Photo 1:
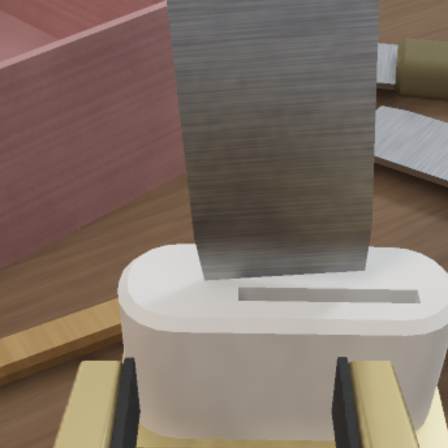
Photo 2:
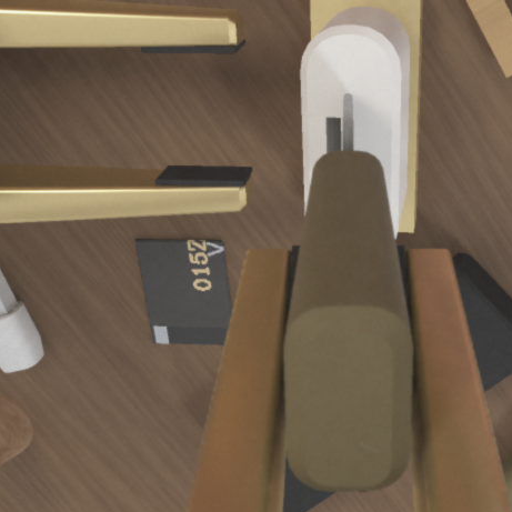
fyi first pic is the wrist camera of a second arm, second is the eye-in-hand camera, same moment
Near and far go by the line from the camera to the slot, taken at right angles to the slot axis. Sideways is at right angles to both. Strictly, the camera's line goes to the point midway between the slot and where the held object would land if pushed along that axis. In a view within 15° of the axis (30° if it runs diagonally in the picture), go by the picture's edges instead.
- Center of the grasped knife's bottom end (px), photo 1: x=284, y=274
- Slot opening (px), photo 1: x=328, y=295
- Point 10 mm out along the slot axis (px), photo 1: x=335, y=244
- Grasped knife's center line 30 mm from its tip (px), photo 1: x=276, y=90
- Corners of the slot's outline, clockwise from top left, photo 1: x=238, y=287, x=417, y=289, x=420, y=303, x=238, y=300
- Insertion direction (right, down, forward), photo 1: [-0.02, 0.69, 0.72]
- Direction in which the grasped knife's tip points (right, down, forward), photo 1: [0.08, 0.78, 0.62]
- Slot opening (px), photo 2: x=334, y=179
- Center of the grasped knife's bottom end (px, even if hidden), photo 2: x=348, y=152
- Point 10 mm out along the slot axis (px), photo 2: x=327, y=195
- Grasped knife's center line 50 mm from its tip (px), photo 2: x=348, y=216
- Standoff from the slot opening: 1.4 mm
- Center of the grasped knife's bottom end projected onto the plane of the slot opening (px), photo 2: x=349, y=150
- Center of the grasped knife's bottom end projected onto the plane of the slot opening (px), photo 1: x=283, y=281
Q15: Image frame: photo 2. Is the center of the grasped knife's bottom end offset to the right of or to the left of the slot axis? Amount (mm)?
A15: Right, 0.2 mm
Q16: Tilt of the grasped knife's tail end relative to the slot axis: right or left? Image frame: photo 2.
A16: Right
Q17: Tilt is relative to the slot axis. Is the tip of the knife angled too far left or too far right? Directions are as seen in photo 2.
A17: Too far left
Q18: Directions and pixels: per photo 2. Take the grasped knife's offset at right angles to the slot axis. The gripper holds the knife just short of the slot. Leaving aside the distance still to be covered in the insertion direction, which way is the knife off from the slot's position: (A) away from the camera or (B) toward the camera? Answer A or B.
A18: B
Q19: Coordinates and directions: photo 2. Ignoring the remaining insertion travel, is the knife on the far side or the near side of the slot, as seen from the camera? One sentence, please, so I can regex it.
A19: It is on the near side.
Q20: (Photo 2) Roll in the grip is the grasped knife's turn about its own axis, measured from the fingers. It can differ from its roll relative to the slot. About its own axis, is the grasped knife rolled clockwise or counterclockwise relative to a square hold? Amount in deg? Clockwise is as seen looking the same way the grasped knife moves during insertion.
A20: 0°
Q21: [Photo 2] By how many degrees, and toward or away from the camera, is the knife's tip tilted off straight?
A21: 8 degrees, away from the camera.
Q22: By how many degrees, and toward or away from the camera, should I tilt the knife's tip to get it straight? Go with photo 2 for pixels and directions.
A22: 8 degrees, toward the camera.
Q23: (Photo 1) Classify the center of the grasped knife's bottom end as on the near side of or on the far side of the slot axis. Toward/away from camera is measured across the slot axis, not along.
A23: Far side
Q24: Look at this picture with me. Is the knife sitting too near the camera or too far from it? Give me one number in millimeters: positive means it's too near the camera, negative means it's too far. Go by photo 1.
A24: -2.5 mm
